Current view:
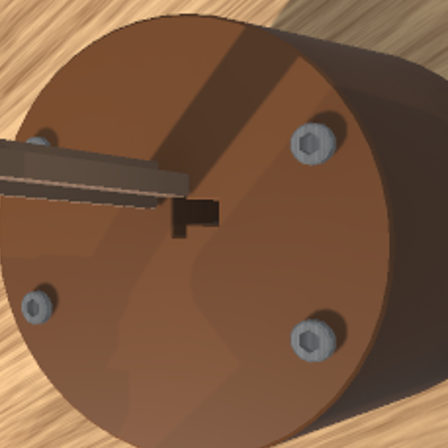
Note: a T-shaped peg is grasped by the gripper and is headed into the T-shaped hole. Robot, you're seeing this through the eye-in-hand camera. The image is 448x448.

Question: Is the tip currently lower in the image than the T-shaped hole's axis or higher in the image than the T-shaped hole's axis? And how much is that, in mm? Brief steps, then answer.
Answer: Tip at (167, 185), T-shaped hole at (194, 211)
Gap along the axis ≈ 0.4 mm
Pushed straight in, it lands at (168, 185)
Its miss has a component of 26.9 px up in the image
Scale that way ≈ 5.78 px/mm
Offset = 26.9 / 5.78 = 4.7 mm
Answer: higher, 4.7 mm

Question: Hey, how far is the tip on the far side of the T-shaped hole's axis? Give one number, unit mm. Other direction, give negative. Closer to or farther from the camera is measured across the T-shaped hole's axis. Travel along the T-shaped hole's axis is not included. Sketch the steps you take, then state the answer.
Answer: Tip at (167, 185), T-shaped hole at (194, 211)
Gap along the axis ≈ 0.4 mm
Pushed straight in, it lands at (168, 185)
Its miss has a component of 25.9 px farther from the camera
Scale that way ≈ 5.15 px/mm
Offset = 25.9 / 5.15 = 5.0 mm
Answer: 5.0

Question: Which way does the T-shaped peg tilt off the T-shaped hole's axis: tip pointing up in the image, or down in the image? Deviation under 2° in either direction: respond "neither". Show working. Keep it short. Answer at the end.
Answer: Tip at (167, 185)
30 mm back along its center line: (59, 172)
If it were straight, that would be at (58, 185)
The difference has a component of 12.7 px up in the image
At about 6.48 px/mm, that's 12.7 / 6.48 = 2.0 mm
Its tail end leans asin(2.0 / 30) = 4° that way, so its tip points down in the image
Answer: down

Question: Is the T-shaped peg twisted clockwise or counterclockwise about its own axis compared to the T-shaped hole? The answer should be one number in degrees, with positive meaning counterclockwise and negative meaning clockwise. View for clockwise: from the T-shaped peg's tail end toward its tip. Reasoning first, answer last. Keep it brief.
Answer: Across its tip, its midline runs from (166, 209) to (168, 161)
Matched to the T-shaped hole, that would run from (166, 209) to (168, 161)
So it's rolled about 0°
Answer: 0
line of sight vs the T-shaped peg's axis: 33°
